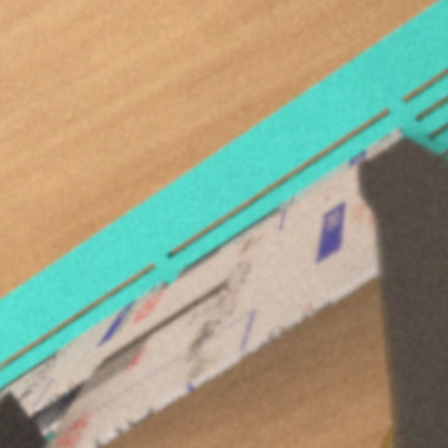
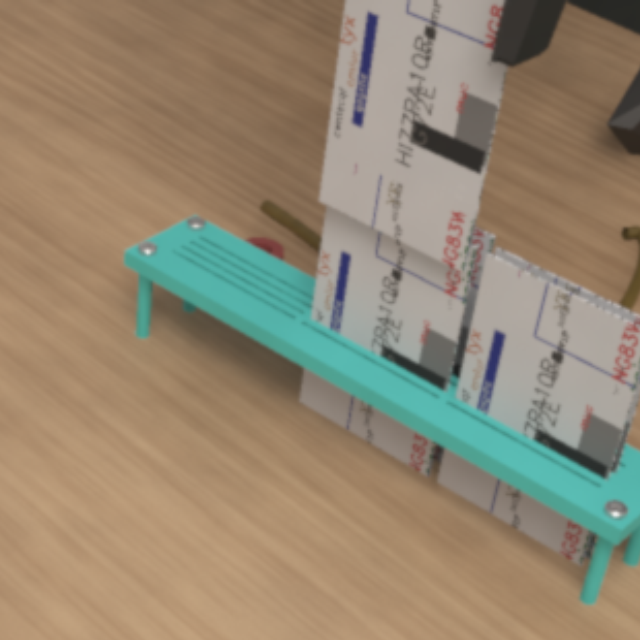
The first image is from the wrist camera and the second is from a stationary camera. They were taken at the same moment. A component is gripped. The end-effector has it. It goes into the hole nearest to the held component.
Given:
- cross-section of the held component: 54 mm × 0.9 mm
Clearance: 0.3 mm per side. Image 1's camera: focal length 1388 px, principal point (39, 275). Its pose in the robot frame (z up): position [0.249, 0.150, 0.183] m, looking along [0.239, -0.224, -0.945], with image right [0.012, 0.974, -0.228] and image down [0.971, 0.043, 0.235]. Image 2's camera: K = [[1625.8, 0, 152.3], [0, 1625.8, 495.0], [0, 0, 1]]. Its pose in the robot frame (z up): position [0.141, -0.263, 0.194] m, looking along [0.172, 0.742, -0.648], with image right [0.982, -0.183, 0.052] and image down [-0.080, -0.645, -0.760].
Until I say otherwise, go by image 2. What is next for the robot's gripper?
It's lined up and straight, so slide it straight in.
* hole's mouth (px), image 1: (275, 186)
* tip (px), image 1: (257, 231)
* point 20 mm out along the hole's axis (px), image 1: (267, 204)
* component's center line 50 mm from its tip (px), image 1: (229, 303)
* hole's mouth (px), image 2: (368, 358)
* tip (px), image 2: (390, 236)
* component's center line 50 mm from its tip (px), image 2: (416, 80)
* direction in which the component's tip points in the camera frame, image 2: [-0.05, 0.76, 0.65]
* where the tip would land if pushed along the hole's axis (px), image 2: (369, 358)
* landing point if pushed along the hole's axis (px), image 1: (274, 186)
